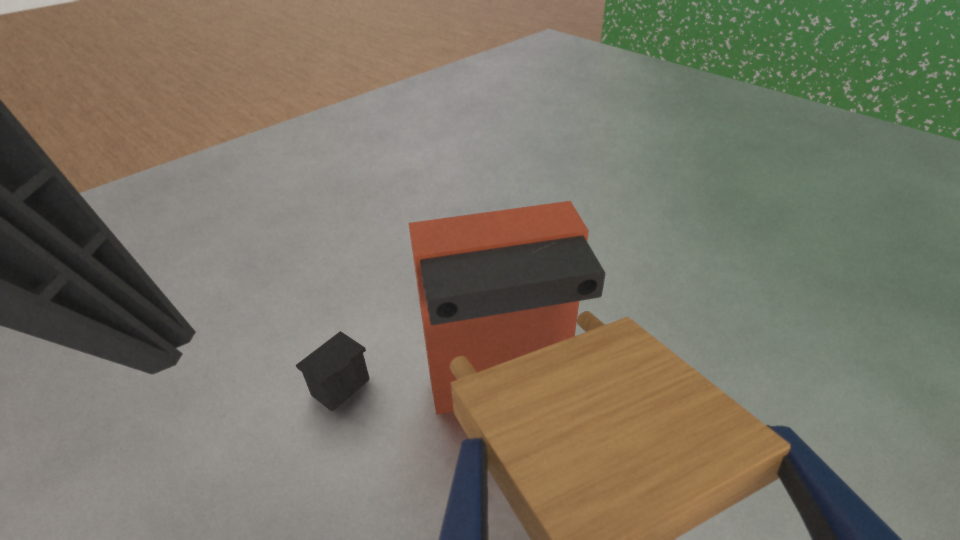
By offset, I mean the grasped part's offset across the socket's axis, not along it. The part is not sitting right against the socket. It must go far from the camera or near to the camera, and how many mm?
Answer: Near to the camera, by 9 mm.

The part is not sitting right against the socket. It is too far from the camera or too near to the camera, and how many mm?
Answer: Too far from the camera, by 9 mm.

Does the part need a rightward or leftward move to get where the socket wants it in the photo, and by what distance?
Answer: Rightward, 3 mm

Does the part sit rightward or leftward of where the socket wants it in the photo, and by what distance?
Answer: Leftward, 3 mm

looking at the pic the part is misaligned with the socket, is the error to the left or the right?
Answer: to the left

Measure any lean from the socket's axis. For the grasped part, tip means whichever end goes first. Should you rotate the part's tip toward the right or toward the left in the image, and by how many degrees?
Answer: Toward the right, 17°

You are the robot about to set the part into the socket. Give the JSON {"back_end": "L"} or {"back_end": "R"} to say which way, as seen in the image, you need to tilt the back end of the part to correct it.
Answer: {"back_end": "L"}

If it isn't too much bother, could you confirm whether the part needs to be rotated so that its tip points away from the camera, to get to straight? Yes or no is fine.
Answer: No
